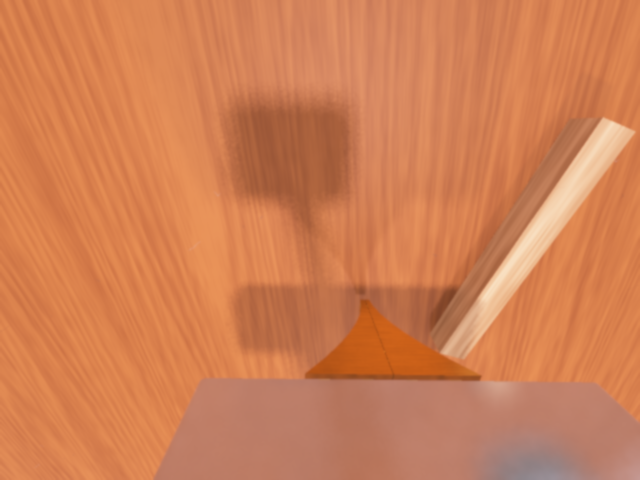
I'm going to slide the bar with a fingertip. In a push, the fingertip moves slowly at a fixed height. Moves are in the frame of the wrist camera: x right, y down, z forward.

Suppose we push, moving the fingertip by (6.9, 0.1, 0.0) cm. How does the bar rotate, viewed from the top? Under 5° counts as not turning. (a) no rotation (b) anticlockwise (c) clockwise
b

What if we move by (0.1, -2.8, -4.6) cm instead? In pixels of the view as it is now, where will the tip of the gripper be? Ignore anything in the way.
(385, 263)
